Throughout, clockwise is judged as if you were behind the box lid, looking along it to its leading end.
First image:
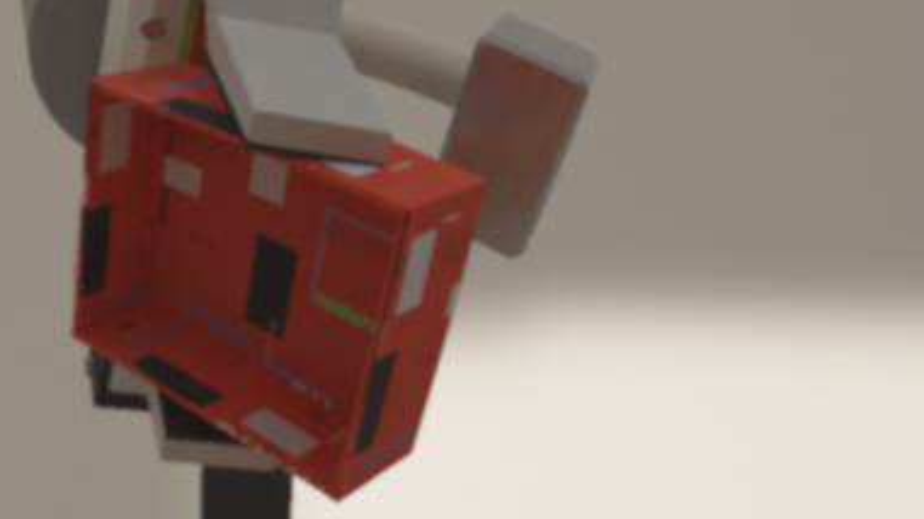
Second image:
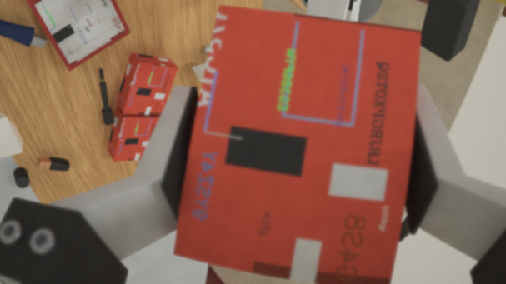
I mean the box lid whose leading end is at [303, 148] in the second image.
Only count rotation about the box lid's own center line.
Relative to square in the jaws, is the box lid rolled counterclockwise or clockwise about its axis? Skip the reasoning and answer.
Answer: clockwise
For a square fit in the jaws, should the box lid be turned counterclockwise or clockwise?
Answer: counterclockwise
